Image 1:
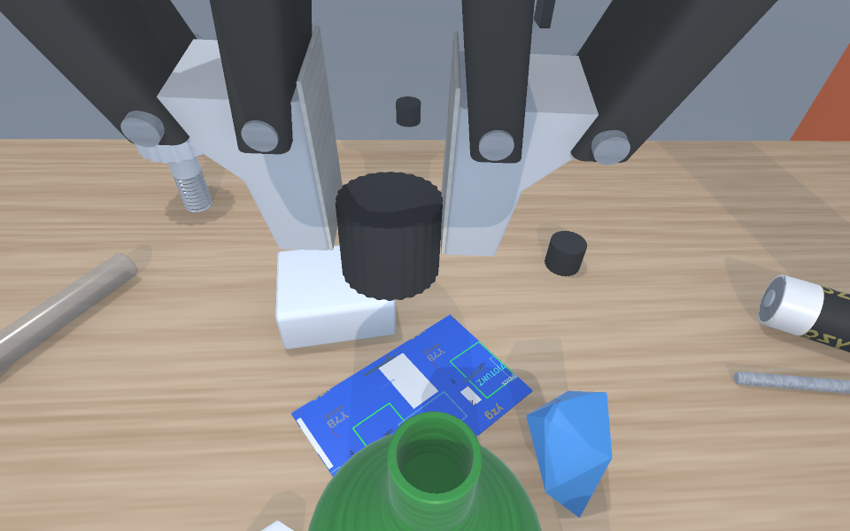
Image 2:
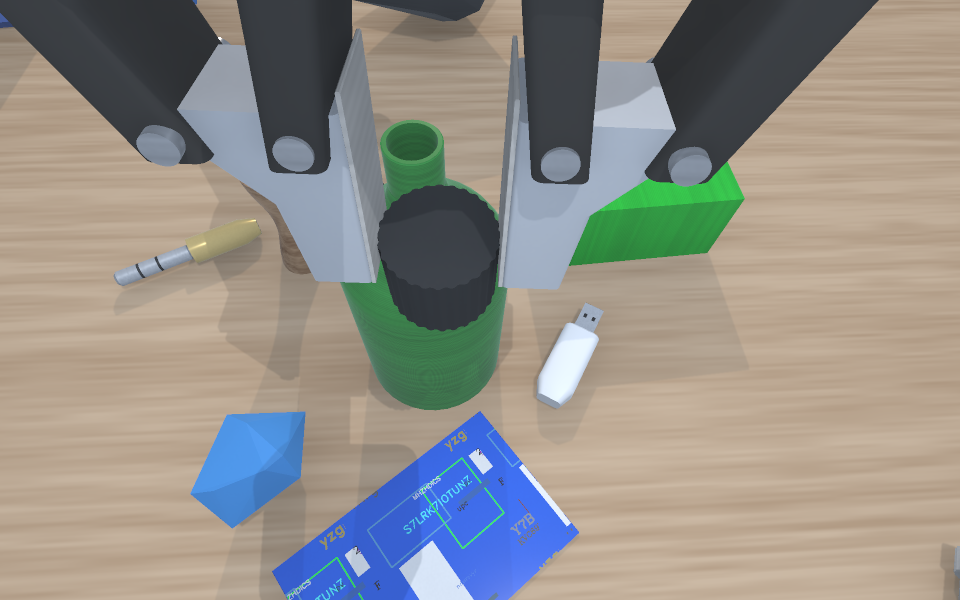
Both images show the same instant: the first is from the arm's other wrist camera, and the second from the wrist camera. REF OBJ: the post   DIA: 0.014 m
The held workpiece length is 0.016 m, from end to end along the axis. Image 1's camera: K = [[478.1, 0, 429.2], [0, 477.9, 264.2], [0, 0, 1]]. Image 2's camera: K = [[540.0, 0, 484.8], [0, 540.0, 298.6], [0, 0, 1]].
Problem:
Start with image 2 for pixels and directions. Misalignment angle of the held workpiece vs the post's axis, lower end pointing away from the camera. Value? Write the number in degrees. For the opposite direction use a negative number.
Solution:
4
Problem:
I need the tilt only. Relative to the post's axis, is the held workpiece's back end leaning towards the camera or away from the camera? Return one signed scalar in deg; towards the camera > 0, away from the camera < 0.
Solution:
4
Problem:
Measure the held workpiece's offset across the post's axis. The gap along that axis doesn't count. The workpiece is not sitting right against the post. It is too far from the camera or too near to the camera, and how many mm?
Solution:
Too near to the camera, by 38 mm.
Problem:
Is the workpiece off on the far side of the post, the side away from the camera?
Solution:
No
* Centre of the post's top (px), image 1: (435, 453)
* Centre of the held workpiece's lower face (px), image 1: (390, 267)
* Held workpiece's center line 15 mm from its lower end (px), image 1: (389, 204)
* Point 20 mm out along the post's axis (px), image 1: (442, 377)
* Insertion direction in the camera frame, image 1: [-0.04, 0.72, 0.69]
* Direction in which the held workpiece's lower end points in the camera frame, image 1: [-0.04, 0.77, 0.64]
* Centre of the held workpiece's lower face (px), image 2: (442, 282)
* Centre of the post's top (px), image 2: (412, 141)
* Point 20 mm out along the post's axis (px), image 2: (403, 61)
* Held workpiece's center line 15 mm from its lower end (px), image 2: (439, 238)
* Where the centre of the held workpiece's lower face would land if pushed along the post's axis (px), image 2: (443, 288)
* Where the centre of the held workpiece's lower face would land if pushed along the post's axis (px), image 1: (391, 274)
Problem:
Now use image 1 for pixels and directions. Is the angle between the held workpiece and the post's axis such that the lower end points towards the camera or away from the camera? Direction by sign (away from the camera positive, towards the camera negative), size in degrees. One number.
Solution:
-4
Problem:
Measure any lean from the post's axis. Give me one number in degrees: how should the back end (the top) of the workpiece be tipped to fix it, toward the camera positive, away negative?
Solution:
+4°
